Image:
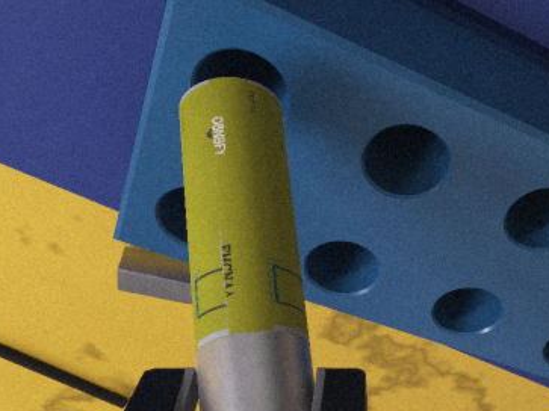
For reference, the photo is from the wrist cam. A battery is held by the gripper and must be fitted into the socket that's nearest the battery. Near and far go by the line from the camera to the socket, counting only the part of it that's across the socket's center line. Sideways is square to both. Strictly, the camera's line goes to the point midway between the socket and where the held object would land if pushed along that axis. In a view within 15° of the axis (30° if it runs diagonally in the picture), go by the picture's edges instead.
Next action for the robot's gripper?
Swing the battery's rear end 15 degrees to the left and 14 degrees nearer to the camera, pivoting on its tip. Shift the battery 1.4 mm to the right and 6.0 mm further from the camera. Then push it straight in.
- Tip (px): (231, 110)
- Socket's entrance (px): (242, 95)
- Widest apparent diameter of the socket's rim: 99 px
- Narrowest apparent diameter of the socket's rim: 79 px
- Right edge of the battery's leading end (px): (280, 116)
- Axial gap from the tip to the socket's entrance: 15.2 mm
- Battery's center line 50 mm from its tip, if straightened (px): (186, 284)
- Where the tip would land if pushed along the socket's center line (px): (241, 70)
